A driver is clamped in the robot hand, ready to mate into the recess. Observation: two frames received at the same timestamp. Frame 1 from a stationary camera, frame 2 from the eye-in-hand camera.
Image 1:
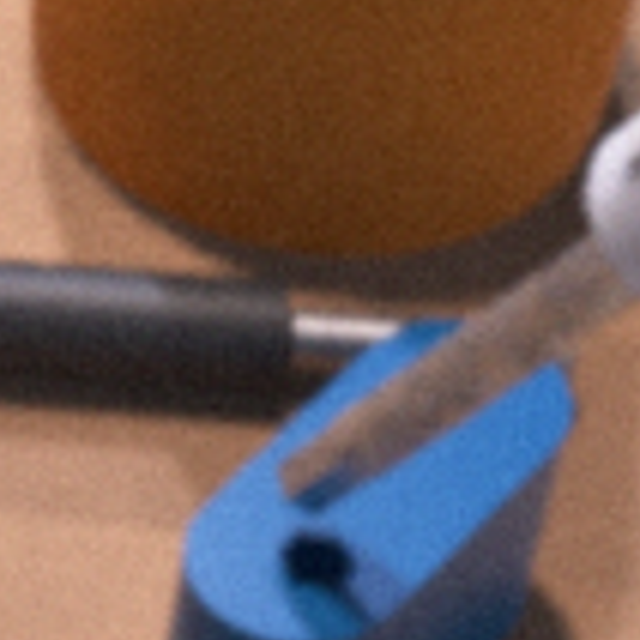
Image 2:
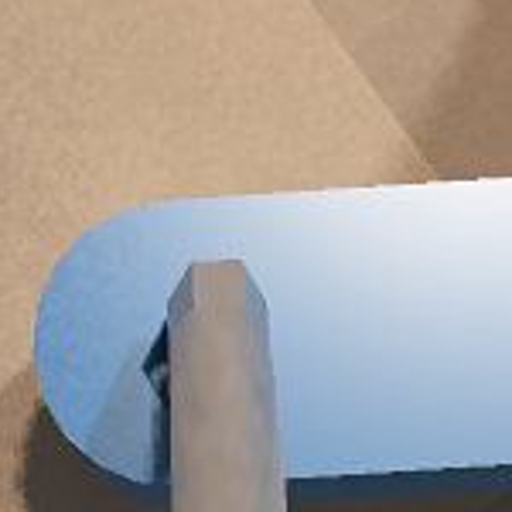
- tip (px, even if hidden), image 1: [305, 483]
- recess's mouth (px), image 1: [317, 560]
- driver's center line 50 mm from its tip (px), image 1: [599, 281]
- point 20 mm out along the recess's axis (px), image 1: [347, 419]
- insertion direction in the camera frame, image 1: [0.02, 0.67, 0.74]
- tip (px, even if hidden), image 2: [216, 299]
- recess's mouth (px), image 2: [194, 365]
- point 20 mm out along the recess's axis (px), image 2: [187, 332]
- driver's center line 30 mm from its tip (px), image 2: [227, 467]
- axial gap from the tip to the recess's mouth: 6.5 mm
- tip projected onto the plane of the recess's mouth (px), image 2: [218, 310]
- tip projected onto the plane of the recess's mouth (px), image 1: [296, 528]
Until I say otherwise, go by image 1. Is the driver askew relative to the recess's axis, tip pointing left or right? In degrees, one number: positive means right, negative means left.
-25.0
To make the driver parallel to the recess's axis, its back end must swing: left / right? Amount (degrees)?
left, 25.0 degrees
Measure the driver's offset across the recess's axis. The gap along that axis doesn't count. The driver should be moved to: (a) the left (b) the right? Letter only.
b
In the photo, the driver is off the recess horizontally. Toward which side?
The left side
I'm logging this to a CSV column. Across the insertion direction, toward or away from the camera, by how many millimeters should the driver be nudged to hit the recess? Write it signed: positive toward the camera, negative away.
3.5
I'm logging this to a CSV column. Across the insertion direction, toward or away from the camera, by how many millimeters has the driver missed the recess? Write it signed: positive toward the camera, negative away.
-3.5
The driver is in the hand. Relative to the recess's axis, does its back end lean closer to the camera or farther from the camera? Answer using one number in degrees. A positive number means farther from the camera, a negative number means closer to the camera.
-13.0
